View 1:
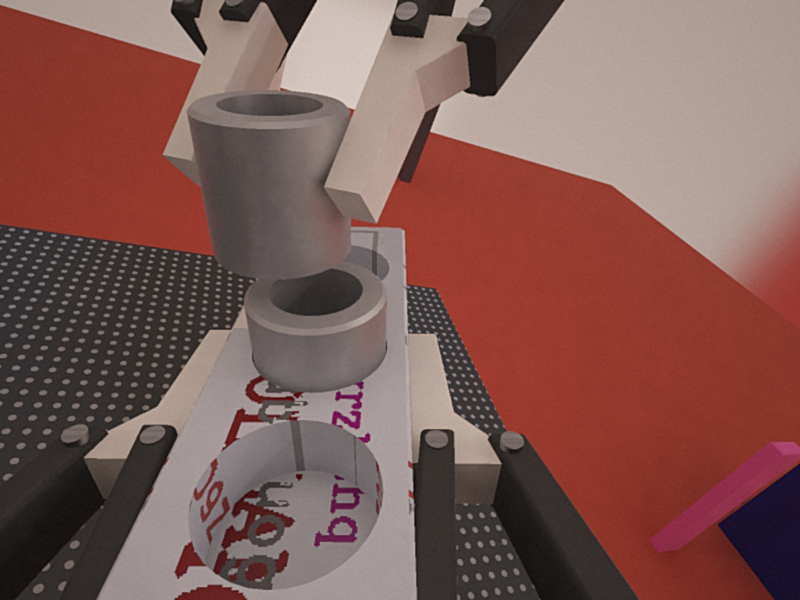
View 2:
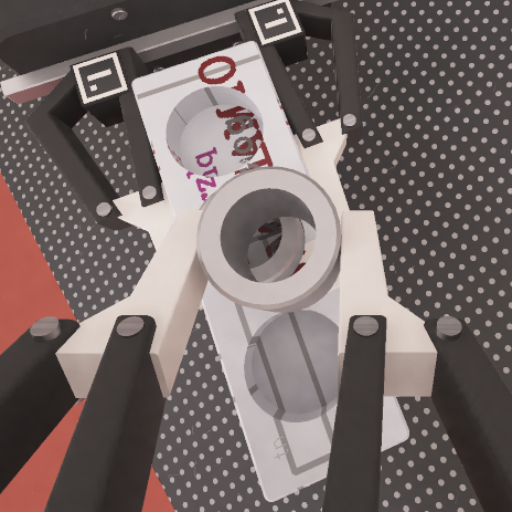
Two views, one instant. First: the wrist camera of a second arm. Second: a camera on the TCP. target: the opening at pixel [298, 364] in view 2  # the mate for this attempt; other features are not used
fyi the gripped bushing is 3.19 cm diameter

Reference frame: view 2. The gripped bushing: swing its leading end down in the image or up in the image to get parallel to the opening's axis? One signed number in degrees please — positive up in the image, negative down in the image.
0
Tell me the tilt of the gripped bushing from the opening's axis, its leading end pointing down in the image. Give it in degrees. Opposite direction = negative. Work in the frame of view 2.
0
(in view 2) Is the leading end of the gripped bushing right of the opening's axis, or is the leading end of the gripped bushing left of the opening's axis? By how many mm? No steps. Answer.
left, 2.9 mm
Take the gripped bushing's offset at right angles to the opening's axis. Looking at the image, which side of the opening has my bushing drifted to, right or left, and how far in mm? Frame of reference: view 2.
Left, 2.9 mm
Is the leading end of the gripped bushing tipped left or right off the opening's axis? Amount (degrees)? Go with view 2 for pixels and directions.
right, 1°
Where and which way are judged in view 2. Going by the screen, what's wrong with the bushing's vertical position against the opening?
It's high
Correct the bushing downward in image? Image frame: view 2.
Yes
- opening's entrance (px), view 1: (338, 267)
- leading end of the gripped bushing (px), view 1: (284, 245)
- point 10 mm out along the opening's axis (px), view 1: (336, 238)
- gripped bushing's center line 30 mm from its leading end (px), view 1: (271, 113)
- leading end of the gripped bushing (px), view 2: (285, 253)
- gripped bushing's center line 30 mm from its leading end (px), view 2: (269, 235)
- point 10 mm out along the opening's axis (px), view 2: (295, 367)
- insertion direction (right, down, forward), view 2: [-0.05, 0.26, 0.96]
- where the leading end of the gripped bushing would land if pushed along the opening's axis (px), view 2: (291, 262)
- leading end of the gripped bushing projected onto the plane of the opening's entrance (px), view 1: (292, 319)
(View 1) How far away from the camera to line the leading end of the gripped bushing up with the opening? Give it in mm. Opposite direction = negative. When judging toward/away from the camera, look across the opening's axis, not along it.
+27.5
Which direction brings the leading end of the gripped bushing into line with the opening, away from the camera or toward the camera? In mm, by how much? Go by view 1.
away, 27.5 mm
